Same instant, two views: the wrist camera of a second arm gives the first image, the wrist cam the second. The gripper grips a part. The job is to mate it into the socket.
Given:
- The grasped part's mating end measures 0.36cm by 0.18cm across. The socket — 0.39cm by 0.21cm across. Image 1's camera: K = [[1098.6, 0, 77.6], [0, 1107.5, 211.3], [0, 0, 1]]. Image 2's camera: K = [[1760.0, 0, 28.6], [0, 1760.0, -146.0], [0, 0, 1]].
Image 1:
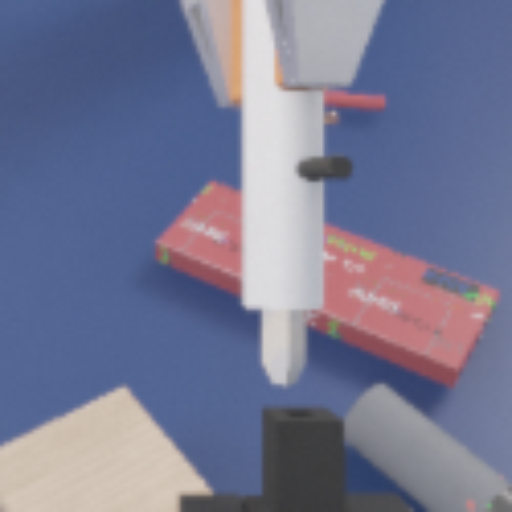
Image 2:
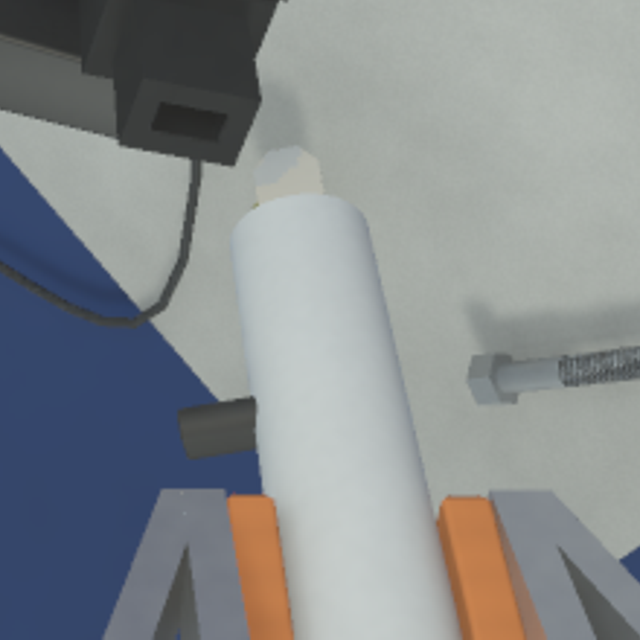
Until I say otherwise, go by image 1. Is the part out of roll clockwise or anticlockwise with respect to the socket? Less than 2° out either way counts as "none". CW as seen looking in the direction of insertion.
Anticlockwise
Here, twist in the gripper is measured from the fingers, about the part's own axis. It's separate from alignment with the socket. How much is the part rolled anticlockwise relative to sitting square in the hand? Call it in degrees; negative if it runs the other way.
15
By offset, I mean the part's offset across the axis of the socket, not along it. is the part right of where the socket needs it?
no
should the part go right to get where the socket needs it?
yes
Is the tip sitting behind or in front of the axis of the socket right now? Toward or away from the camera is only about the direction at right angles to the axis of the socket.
Behind
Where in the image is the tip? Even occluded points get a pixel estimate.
(283, 383)
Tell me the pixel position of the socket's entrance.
(301, 413)
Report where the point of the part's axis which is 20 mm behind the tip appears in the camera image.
(283, 145)
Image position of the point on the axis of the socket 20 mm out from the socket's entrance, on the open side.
(301, 159)
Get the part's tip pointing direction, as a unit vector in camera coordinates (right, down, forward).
[0.00, 1.00, -0.03]
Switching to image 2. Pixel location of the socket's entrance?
(189, 123)
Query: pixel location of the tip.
(283, 153)
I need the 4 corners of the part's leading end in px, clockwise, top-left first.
(267, 151), (297, 145), (299, 156), (270, 162)
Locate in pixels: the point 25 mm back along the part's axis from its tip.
(354, 543)
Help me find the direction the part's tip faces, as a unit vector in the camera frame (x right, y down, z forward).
[0.00, -0.55, 0.84]
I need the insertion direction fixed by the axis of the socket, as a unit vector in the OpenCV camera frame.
[0.00, -0.55, 0.84]
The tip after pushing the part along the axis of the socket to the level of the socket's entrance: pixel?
(280, 134)
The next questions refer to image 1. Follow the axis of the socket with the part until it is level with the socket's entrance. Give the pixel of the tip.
(283, 403)
